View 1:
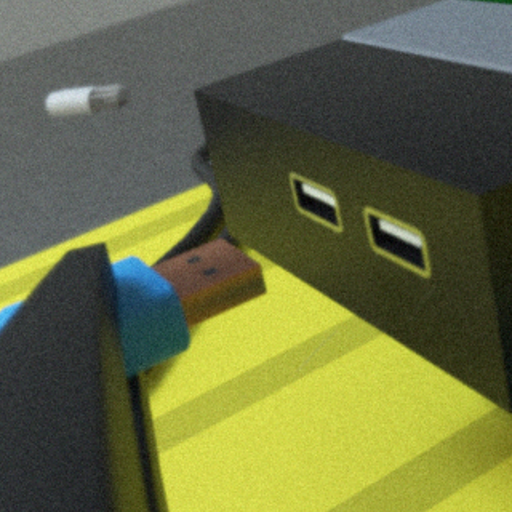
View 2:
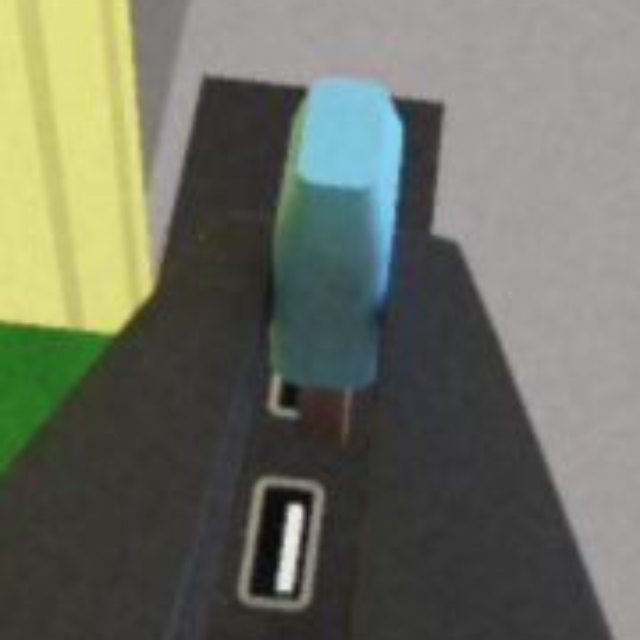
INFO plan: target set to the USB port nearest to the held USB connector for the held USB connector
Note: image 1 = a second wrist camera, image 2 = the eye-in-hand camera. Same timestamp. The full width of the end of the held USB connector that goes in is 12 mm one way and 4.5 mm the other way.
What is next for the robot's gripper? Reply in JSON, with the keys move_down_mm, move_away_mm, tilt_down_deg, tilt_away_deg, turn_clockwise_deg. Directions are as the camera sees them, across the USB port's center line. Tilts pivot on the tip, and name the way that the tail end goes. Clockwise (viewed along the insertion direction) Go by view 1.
{"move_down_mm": 5.2, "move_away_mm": -3.1, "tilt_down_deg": 0, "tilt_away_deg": 0, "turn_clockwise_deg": 0}

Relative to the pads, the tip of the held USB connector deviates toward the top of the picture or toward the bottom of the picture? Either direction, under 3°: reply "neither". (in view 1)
neither
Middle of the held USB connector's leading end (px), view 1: (244,264)
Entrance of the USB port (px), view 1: (396,241)
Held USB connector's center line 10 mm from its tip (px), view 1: (176,293)
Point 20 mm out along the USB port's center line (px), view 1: (269,297)
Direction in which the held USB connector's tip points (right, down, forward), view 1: [0.87, -0.34, 0.36]
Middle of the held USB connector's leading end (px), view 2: (327,389)
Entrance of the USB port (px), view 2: (281,542)
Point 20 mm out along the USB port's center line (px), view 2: (286,434)
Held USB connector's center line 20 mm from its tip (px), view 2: (335,258)
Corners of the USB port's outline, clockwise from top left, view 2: (264,484), (315,489), (300,602), (246,596)
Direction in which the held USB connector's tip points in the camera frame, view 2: [-0.07, 0.65, 0.75]
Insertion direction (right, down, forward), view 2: [-0.08, 0.65, 0.75]
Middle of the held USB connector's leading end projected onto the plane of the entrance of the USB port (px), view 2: (319,501)
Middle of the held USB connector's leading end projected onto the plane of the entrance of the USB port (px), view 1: (371,210)
